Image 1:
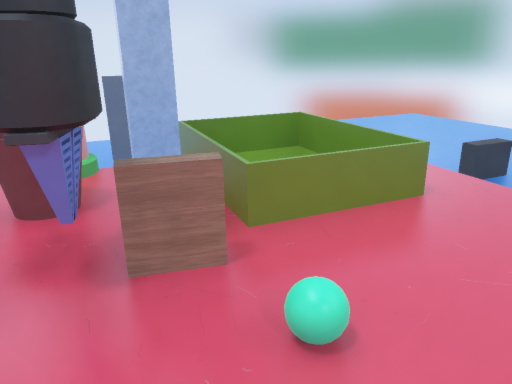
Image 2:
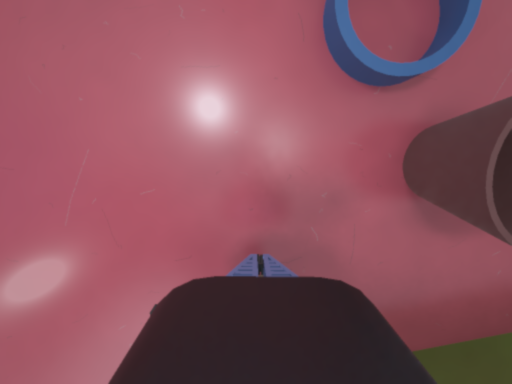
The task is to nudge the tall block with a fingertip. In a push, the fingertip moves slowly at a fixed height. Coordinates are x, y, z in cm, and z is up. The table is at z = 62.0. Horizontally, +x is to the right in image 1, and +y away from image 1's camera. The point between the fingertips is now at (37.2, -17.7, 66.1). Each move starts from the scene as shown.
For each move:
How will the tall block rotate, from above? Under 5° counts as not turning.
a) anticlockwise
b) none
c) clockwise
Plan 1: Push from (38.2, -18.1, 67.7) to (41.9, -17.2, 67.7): b
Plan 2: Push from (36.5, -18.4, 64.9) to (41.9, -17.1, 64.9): b
